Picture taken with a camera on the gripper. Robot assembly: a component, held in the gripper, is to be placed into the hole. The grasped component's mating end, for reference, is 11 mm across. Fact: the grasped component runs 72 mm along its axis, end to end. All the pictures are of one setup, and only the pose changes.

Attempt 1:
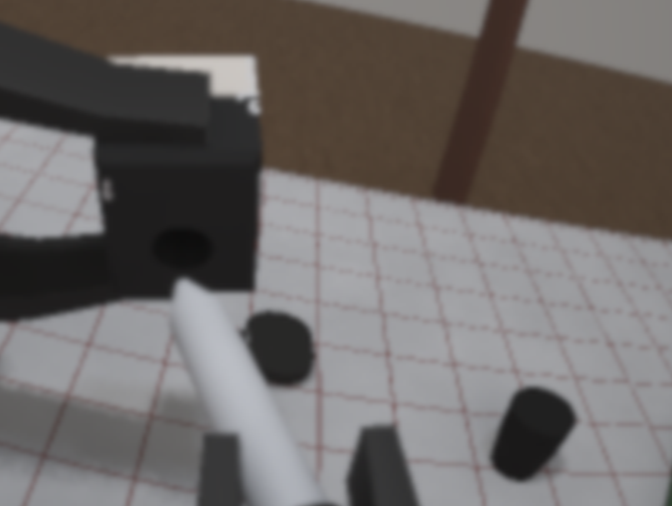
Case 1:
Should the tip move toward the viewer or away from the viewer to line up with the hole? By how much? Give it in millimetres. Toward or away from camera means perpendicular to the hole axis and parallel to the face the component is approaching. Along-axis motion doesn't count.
away, 7 mm
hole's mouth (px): (182, 249)

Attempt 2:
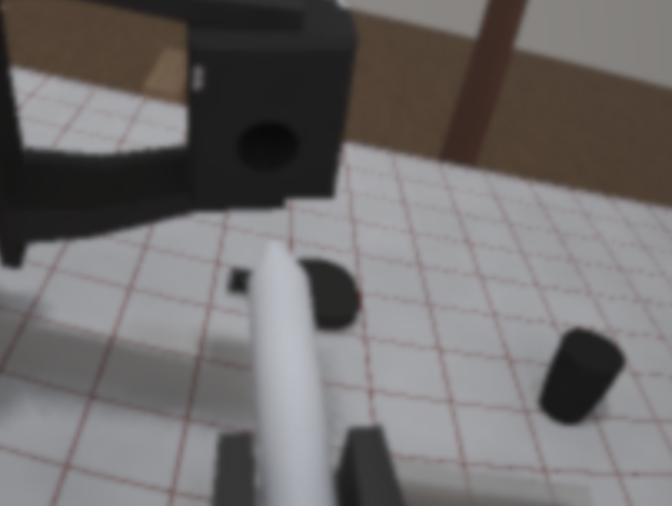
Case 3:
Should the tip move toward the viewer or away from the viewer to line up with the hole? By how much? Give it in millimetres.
toward, 4 mm
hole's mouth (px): (267, 147)

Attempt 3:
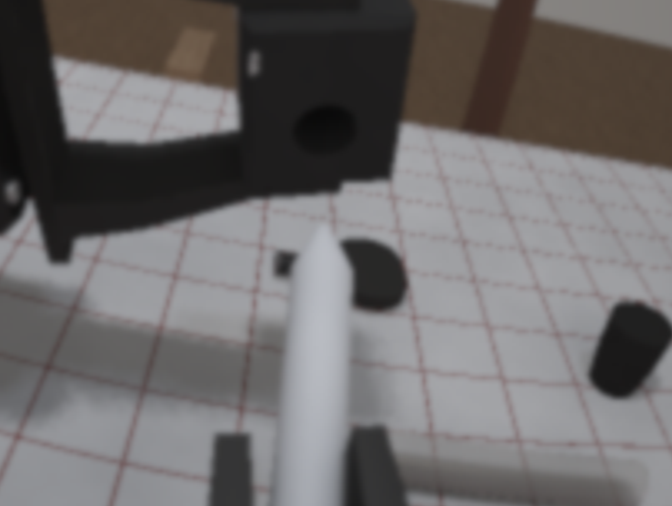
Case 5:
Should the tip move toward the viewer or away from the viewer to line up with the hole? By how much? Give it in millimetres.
toward, 5 mm
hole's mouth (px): (325, 130)

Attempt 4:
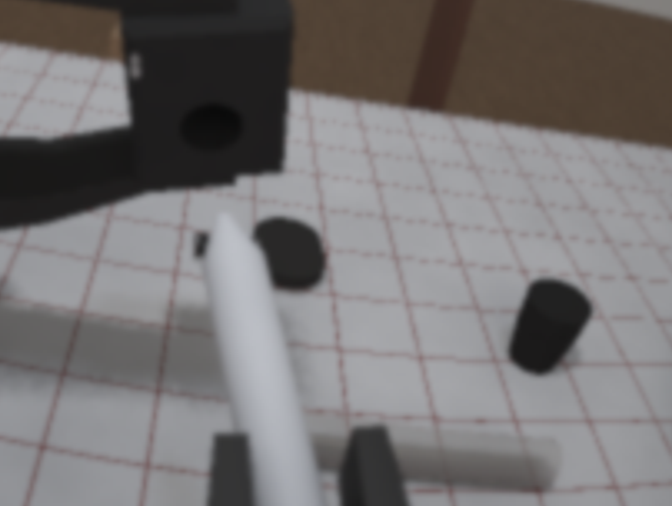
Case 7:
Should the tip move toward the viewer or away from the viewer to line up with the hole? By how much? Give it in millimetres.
away, 3 mm
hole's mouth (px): (211, 128)

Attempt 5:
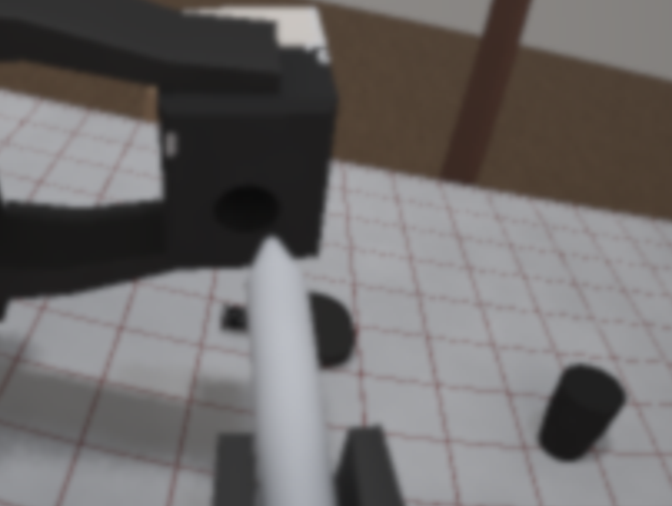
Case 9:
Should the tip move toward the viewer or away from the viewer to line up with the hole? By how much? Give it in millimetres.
away, 1 mm
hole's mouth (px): (247, 209)

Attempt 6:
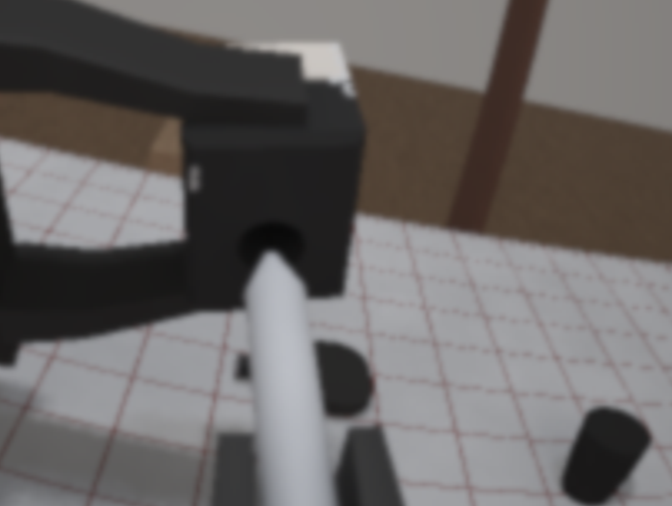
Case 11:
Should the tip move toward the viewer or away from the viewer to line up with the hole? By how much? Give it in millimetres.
0 mm
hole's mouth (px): (271, 247)
